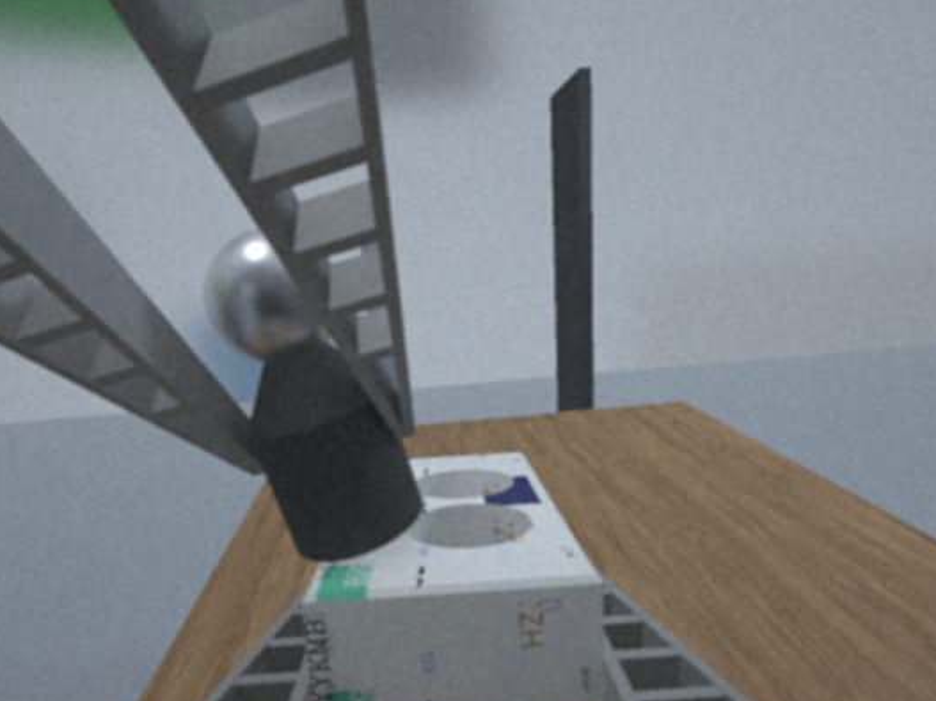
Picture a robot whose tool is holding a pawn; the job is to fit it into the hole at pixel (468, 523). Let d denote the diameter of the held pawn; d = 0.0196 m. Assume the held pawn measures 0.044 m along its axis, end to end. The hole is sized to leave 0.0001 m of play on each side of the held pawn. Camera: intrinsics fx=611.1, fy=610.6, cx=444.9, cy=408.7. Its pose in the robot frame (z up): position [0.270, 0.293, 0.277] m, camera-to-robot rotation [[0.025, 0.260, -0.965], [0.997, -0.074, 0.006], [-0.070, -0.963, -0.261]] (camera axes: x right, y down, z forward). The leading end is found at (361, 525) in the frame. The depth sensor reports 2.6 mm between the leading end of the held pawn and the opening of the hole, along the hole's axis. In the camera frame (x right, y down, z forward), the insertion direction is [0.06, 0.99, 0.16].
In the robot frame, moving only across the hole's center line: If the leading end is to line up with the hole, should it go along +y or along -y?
+y
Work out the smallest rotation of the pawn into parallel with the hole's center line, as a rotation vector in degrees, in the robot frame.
[-13, -8, -1]
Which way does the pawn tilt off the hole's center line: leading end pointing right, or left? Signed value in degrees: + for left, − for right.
-14
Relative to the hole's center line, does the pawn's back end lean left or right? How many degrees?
left, 14 deg
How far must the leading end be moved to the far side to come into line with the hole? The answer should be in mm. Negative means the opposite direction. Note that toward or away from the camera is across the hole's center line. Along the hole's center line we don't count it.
3.9
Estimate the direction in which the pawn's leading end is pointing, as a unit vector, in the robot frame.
[-0.04, 0.22, -0.98]
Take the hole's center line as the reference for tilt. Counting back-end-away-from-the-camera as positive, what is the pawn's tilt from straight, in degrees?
-8 degrees
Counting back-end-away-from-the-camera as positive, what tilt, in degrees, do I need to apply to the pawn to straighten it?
8 degrees
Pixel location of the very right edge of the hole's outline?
(531, 518)
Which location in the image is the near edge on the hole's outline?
(476, 547)
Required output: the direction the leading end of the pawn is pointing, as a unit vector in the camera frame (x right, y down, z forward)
[0.28, 0.91, 0.30]
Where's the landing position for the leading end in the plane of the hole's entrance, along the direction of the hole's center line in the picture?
(362, 541)
